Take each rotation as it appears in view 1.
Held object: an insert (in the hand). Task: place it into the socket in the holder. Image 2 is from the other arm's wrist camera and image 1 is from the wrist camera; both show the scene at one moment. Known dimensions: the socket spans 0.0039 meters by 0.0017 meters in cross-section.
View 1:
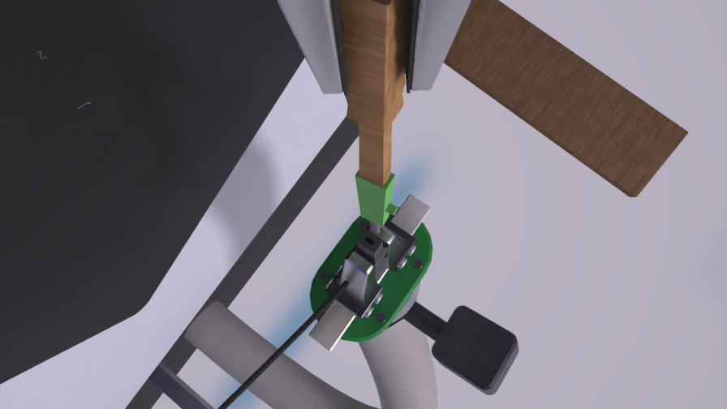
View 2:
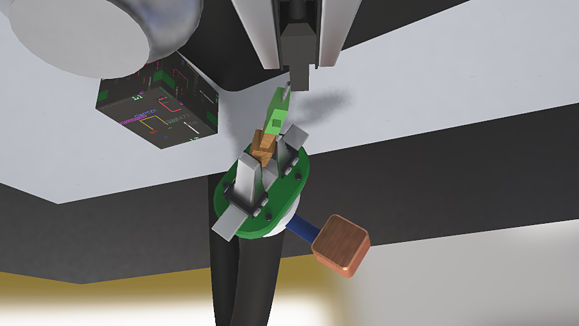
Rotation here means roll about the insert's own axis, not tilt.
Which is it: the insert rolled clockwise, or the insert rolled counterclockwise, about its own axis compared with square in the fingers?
Clockwise
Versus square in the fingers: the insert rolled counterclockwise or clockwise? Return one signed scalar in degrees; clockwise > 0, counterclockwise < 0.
30
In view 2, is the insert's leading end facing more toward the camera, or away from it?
Toward
